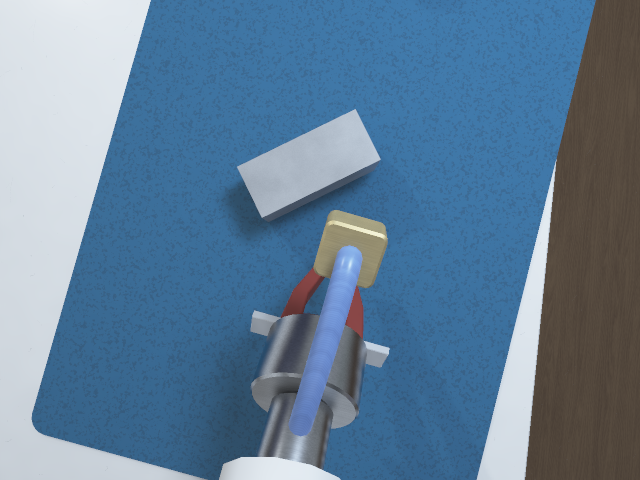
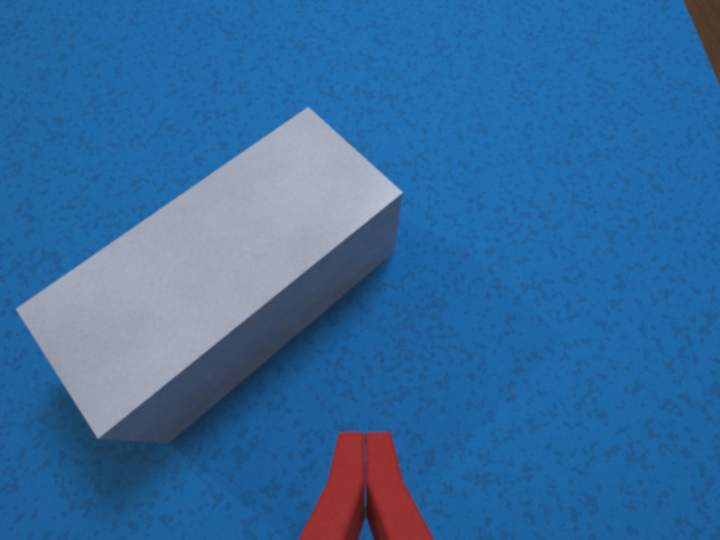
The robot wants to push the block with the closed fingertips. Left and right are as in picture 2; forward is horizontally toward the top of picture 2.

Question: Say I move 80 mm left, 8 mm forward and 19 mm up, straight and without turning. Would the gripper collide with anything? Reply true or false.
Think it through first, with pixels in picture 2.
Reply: Path of the gripper's tip: (364, 452) to (43, 417)
Height above the table: 44 mm to 63 mm
Nothing is in the way.
Answer: false
